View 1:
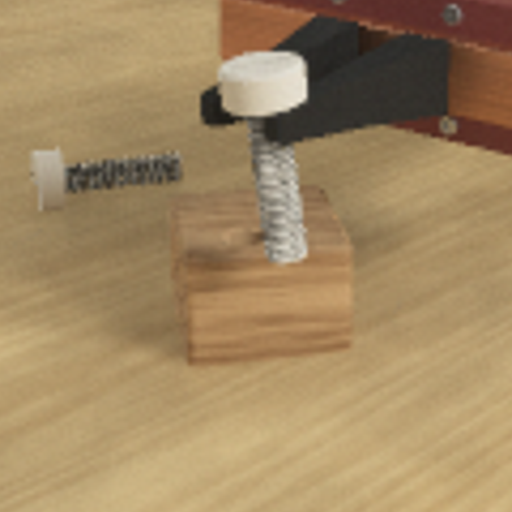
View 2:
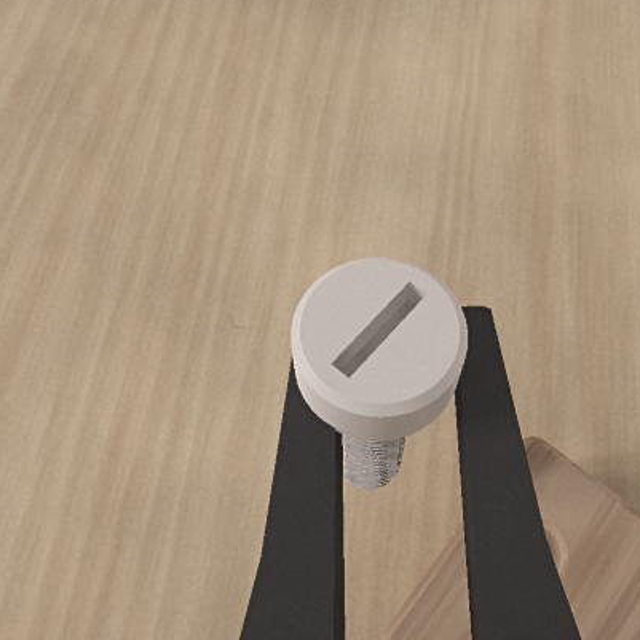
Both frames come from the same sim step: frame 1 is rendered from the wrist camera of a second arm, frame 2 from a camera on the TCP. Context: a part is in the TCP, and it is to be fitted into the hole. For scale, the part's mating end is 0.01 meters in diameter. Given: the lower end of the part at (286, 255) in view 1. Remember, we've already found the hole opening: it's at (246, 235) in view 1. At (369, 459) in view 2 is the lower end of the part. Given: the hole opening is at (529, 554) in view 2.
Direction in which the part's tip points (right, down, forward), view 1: [0.09, 0.91, 0.41]
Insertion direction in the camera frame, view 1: [-0.02, 0.92, 0.38]
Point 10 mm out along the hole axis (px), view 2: (539, 547)
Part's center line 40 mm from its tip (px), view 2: (378, 352)
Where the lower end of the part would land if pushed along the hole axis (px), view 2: (371, 468)
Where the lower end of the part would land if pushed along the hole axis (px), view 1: (287, 282)
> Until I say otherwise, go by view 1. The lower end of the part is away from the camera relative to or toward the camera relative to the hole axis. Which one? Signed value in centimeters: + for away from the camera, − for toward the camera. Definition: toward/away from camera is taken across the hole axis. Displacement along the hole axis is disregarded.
-2.72
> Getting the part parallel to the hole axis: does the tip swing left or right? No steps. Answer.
Left
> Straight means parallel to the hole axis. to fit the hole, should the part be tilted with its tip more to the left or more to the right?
left
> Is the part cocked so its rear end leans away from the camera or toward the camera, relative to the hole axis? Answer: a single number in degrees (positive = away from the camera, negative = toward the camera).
-1
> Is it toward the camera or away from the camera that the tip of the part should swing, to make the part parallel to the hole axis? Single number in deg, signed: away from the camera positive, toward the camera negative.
-1
